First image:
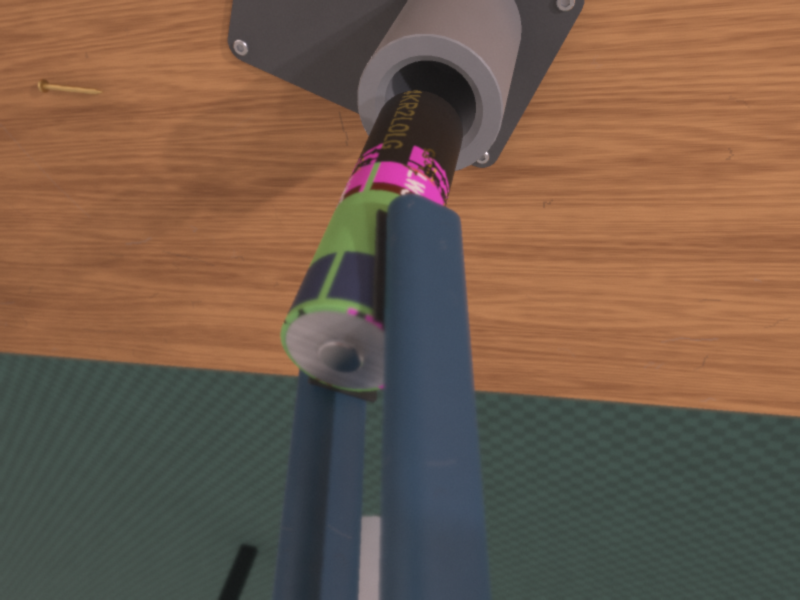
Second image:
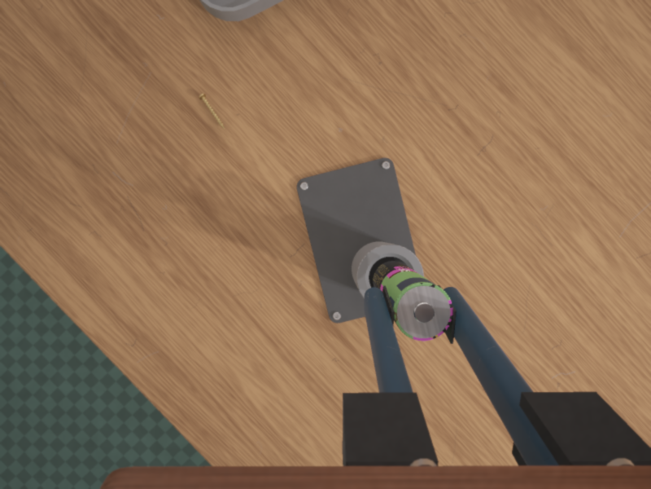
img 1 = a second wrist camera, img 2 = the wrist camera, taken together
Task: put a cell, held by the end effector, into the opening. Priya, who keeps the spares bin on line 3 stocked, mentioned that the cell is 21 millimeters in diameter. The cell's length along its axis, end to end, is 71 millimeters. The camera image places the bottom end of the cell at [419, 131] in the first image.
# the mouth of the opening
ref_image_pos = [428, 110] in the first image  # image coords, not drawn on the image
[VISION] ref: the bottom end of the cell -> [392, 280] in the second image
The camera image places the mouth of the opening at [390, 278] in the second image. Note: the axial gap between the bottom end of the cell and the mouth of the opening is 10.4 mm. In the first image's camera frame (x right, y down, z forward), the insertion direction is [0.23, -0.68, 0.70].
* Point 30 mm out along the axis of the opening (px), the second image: [399, 285]
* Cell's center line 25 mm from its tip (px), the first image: [398, 191]
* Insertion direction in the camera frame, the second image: [0.01, -0.04, 1.00]
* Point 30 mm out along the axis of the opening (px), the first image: [401, 174]
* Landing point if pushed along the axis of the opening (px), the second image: [389, 278]
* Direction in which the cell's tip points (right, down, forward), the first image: [0.20, -0.70, 0.69]
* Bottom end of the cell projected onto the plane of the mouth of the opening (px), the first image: [428, 111]
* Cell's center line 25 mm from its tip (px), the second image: [401, 289]

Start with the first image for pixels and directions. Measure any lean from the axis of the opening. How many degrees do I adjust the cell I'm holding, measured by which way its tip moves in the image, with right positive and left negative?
2°

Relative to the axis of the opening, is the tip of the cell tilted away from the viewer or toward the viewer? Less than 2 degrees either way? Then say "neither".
neither

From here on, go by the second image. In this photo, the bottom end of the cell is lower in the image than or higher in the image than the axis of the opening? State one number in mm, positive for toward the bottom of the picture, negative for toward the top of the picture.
0.1

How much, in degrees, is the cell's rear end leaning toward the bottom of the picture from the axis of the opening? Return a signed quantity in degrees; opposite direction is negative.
2

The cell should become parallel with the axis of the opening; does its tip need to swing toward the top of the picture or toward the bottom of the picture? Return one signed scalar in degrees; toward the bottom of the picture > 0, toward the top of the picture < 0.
2
